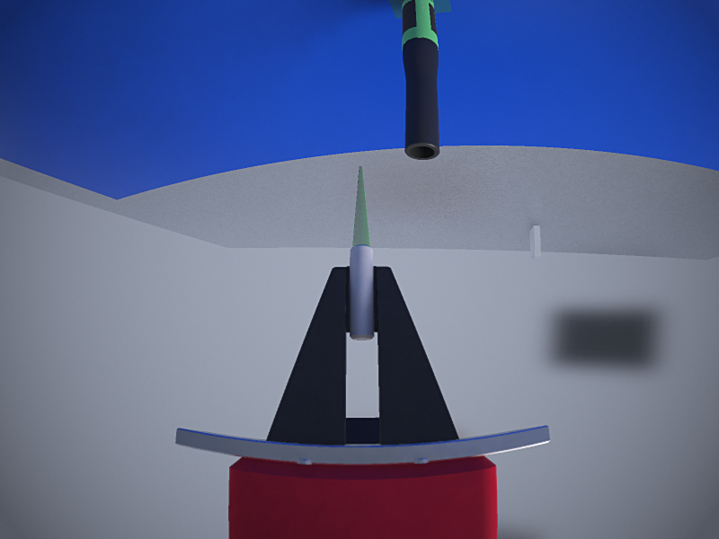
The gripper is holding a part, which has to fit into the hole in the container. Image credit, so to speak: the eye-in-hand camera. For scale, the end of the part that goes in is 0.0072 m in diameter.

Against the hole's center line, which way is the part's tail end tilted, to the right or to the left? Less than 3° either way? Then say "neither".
right
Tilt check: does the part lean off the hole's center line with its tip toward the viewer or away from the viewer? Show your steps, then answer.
If it were straight, the part would be seen about 64° from end-on
It's seen about 51° from end-on
Its tail end leans 64 - 51 = 13° toward the viewer, so its tip points away from the viewer
=> away
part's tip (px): (360, 167)
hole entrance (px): (422, 152)
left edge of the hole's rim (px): (409, 151)
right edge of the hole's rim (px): (434, 153)
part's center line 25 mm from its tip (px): (361, 212)
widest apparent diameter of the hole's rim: 25 px
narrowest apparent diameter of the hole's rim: 12 px
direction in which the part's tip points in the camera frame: [-0.01, -0.94, 0.35]
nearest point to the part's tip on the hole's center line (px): (422, 172)
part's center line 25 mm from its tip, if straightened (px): (356, 217)
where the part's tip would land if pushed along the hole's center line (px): (362, 147)
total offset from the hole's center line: 28.7 mm
